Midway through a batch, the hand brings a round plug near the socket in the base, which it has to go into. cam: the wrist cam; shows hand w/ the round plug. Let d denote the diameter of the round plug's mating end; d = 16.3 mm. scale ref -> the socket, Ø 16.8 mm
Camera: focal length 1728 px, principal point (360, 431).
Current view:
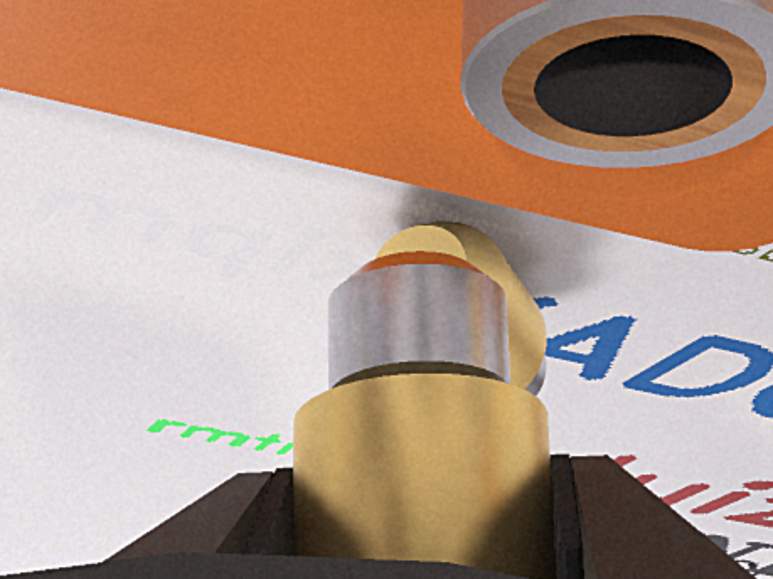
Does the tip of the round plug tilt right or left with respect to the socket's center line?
left
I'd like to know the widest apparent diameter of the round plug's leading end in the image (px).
124 px
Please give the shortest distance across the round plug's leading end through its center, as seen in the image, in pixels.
53 px
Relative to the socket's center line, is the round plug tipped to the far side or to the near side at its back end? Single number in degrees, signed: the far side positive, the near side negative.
-1
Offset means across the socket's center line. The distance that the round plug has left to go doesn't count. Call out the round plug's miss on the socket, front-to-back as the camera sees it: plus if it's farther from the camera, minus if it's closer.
+14.0 mm
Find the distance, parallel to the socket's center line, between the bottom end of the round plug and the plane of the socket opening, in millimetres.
11.4 mm
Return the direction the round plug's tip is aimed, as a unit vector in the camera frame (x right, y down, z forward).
[-0.02, -0.94, 0.35]
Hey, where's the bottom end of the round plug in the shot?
(416, 278)
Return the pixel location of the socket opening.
(632, 87)
